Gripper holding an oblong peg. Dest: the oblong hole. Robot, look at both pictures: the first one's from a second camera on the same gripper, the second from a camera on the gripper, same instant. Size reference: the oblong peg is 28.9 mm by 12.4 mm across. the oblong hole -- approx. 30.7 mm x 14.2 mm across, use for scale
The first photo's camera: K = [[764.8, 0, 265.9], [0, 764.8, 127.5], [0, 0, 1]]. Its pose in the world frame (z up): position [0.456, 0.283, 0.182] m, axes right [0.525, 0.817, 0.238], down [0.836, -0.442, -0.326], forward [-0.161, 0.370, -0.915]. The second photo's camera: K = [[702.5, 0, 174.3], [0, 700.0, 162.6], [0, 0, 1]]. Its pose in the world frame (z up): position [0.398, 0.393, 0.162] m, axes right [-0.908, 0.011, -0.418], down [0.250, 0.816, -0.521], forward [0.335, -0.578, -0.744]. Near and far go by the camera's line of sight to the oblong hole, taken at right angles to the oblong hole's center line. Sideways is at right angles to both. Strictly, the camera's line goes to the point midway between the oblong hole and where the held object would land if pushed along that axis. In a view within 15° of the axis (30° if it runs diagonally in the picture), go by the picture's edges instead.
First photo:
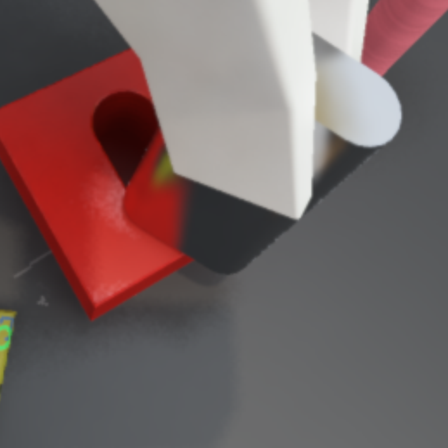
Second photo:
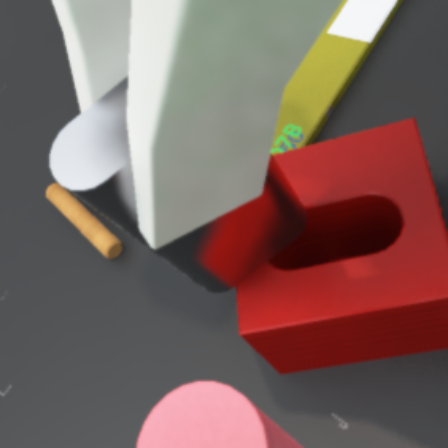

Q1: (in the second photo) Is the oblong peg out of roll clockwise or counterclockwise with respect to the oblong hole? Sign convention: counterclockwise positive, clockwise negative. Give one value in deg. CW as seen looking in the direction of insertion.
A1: 28

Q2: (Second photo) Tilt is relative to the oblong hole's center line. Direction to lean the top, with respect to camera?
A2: Away from the camera.

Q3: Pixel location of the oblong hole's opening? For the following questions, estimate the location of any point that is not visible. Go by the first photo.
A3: (146, 154)

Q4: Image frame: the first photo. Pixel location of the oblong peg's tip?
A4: (189, 222)

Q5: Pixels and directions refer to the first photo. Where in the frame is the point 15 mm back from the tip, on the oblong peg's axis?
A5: (210, 196)

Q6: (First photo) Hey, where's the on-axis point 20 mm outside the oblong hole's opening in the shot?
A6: (156, 122)

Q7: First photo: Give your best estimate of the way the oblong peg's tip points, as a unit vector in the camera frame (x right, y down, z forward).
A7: [-0.34, 0.43, 0.83]

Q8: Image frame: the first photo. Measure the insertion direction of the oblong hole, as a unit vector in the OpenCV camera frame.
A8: [-0.24, 0.33, 0.91]

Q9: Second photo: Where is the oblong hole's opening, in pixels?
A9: (328, 231)

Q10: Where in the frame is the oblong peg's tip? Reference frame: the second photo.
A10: (248, 241)

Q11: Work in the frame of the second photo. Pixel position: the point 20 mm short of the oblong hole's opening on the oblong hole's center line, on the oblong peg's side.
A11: (302, 184)

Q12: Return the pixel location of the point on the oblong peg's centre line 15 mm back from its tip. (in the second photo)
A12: (228, 219)

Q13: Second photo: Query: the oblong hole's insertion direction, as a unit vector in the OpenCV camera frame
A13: [0.42, 0.52, 0.74]

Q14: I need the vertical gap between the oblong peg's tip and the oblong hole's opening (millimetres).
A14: 3 mm

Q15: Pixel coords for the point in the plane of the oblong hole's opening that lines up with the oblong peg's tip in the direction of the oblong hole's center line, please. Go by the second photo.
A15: (253, 247)

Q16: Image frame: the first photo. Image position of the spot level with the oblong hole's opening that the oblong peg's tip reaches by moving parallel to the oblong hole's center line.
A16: (187, 225)

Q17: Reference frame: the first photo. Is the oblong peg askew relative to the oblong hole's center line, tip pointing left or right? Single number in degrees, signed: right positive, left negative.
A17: -3

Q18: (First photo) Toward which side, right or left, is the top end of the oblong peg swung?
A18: right
